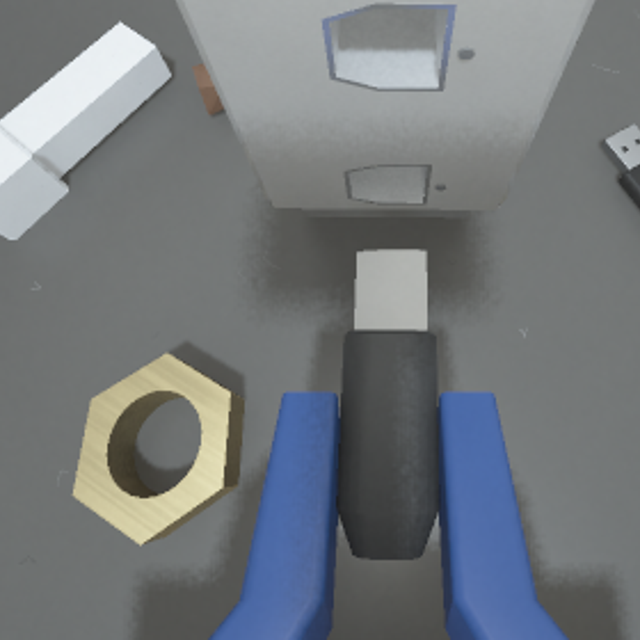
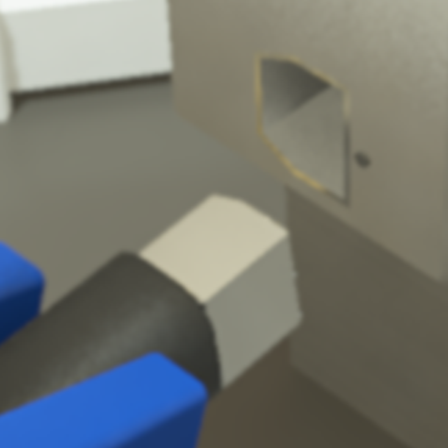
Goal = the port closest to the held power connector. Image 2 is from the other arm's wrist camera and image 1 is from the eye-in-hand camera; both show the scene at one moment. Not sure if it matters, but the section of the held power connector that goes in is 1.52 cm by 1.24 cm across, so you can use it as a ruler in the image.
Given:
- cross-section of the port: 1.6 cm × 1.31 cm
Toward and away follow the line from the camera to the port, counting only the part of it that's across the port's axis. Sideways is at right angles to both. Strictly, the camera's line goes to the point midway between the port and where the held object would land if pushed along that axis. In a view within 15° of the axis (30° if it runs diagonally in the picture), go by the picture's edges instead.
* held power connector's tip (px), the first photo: (391, 257)
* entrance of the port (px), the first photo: (387, 185)
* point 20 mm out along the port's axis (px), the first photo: (386, 303)
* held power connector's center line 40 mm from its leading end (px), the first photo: (387, 514)
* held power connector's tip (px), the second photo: (257, 251)
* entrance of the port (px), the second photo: (302, 121)
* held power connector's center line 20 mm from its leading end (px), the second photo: (129, 356)
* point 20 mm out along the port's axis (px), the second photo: (173, 209)
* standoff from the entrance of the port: 9 mm
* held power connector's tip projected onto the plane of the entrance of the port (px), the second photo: (309, 213)
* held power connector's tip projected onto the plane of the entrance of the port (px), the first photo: (391, 213)

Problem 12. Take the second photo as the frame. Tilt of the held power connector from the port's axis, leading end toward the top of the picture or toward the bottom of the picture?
up

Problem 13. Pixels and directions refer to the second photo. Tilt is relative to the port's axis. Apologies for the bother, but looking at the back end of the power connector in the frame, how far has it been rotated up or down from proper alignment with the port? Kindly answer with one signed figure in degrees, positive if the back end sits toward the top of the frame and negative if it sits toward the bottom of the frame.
-3.2°

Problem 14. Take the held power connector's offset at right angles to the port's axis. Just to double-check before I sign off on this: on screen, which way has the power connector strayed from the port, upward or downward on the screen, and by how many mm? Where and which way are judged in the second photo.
Downward, 9 mm

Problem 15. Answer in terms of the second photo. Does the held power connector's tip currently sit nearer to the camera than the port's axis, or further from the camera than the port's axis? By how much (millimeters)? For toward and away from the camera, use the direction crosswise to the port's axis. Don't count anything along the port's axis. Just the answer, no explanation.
further, 10 mm

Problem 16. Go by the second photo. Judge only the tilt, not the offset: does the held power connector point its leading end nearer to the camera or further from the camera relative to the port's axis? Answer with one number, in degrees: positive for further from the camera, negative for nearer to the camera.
-4.8

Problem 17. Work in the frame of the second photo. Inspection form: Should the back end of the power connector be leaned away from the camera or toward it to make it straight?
The back end should be leaned 4.8° toward the camera.

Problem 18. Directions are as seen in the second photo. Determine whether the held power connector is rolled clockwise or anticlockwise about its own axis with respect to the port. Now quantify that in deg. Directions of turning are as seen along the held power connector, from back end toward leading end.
anticlockwise, 0.2°

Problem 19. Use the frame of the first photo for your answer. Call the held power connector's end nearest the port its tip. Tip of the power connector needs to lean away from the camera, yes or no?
Yes

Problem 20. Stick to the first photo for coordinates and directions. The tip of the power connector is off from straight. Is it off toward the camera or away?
toward
